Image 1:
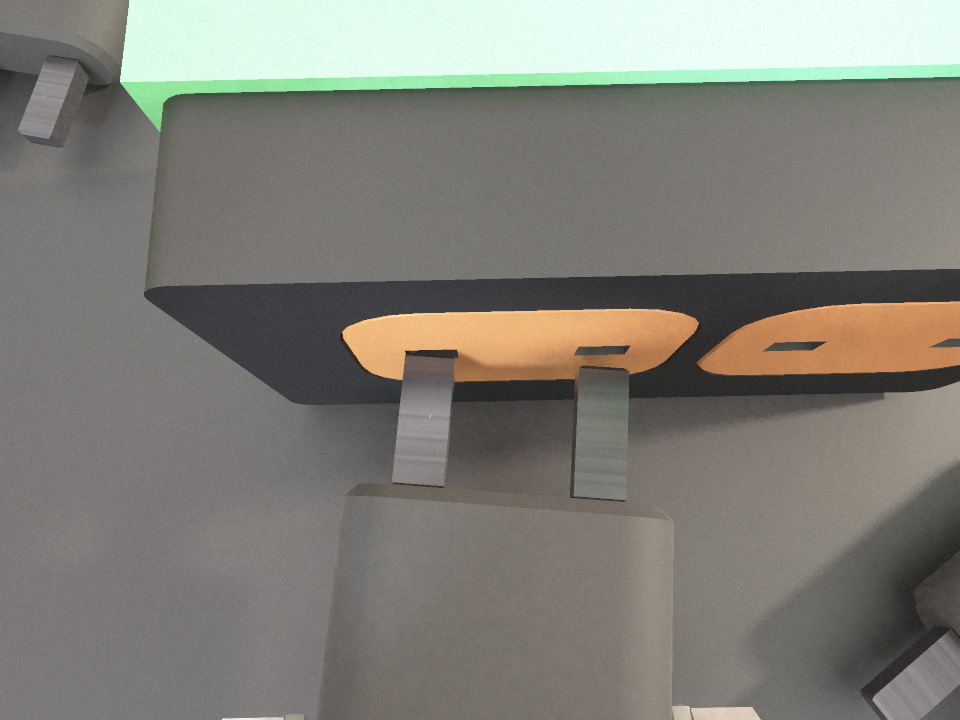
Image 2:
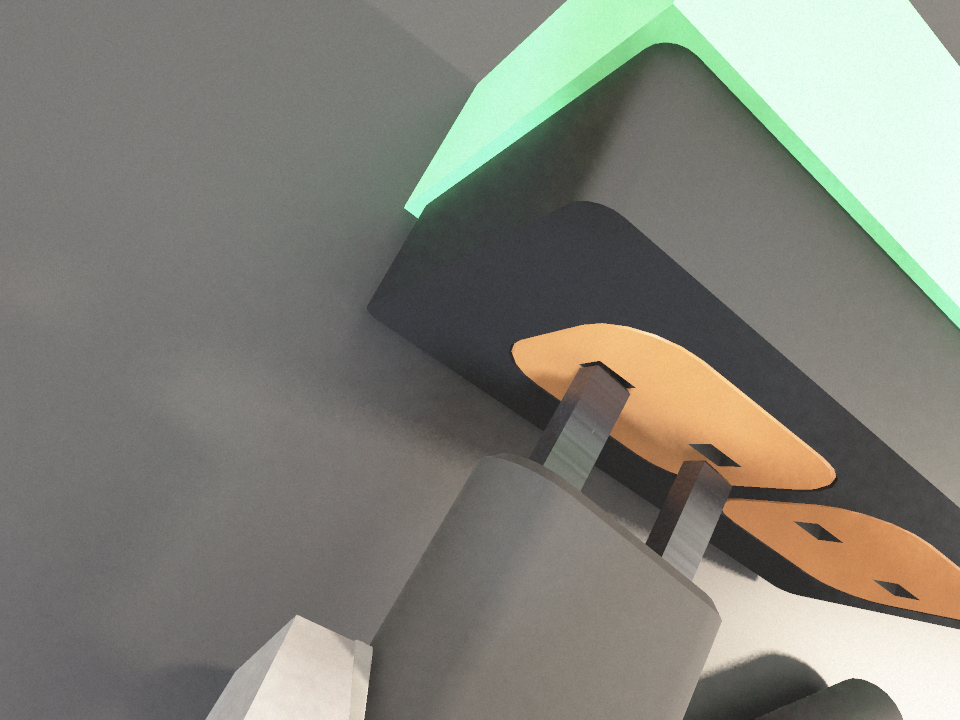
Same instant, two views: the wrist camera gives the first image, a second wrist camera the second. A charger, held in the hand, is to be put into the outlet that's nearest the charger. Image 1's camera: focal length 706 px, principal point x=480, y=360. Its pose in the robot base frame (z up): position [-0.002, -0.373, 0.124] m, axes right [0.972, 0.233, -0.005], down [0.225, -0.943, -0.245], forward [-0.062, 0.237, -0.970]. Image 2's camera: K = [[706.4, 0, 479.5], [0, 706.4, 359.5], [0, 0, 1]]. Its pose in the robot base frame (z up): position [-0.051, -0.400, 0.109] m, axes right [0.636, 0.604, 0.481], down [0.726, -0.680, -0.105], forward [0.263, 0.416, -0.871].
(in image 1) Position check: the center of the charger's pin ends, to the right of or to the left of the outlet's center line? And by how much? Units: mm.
left, 0.1 mm

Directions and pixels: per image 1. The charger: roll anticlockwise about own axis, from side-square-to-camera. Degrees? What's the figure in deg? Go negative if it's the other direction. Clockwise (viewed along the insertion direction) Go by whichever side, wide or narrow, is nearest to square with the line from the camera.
-2

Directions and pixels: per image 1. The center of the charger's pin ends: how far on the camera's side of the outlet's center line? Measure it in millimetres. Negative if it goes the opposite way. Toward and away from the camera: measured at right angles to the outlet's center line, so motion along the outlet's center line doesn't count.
0.1

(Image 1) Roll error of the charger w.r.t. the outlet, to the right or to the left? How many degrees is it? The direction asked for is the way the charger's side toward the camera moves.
0°

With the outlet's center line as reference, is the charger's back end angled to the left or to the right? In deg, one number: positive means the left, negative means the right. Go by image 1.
6

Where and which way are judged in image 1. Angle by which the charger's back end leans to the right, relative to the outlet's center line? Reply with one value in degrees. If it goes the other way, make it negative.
-6

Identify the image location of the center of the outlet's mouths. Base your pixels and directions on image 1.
x=516, y=352

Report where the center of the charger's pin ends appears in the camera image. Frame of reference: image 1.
x=516, y=363

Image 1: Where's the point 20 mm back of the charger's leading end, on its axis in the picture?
x=506, y=522

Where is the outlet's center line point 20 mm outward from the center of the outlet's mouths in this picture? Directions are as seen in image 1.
x=522, y=510

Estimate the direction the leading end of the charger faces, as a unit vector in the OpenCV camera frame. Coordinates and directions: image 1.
[0.08, -0.97, 0.24]

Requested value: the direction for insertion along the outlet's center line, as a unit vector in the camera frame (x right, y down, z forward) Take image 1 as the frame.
[-0.02, -0.97, 0.24]

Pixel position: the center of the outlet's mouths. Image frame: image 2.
x=663, y=417

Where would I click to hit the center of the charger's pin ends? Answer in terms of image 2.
x=659, y=426

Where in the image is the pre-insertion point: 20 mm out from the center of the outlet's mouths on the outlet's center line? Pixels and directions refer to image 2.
x=611, y=552

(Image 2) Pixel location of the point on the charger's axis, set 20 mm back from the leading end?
x=596, y=555

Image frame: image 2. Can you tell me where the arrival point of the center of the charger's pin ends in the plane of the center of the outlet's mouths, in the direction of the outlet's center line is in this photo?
x=663, y=416

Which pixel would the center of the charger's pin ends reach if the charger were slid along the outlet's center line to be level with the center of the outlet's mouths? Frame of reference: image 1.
x=516, y=352
